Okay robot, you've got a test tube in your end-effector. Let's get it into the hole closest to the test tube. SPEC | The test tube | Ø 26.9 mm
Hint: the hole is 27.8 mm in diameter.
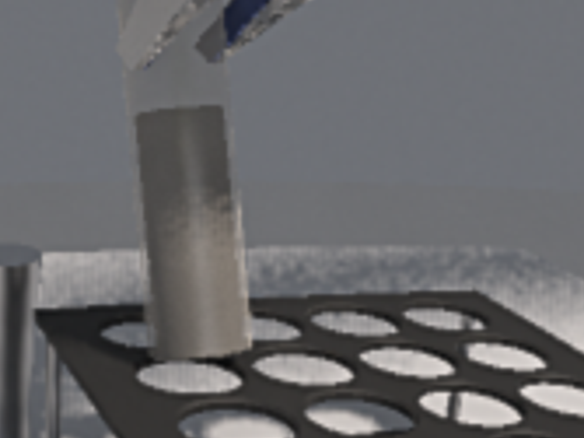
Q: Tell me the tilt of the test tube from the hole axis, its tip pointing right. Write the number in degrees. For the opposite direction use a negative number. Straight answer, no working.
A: 9
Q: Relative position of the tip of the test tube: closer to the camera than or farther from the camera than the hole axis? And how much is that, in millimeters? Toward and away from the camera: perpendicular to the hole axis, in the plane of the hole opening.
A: Can't tell exactly from this view: probably between 0.0 mm and 11.0 mm farther. I'd look again from closer, or from another side.
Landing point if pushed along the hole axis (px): (200, 366)
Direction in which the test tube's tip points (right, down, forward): [0.09, 0.97, 0.22]
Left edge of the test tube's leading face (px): (154, 358)
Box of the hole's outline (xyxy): [136, 352, 242, 391]
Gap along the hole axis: 3.4 mm
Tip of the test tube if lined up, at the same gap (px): (190, 358)
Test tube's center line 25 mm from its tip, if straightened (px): (207, 261)
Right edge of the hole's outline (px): (242, 374)
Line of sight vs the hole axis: 69 degrees
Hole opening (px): (189, 371)
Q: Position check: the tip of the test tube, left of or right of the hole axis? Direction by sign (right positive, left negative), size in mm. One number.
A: 2.7
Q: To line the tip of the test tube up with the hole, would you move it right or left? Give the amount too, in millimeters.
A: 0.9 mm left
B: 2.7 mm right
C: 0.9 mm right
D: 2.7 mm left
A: D
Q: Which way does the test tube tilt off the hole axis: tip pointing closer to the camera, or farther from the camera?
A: Closer
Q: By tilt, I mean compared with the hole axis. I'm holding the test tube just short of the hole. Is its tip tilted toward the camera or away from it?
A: Toward the camera.
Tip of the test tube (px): (200, 354)
